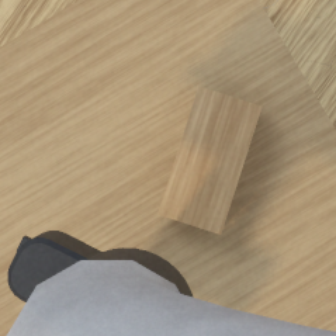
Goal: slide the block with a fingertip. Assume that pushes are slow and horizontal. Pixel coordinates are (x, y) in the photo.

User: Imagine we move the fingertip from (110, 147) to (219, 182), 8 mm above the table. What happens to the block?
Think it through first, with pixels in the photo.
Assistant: In the photo, it goes mostly right.
The center of mass is at (210, 159).
The push's line passes below the center of mass.
Pushing right, below the center of mass, turns it counterclockwise.
Answer: It slides, and turns counterclockwise by about 40° (seen from above).
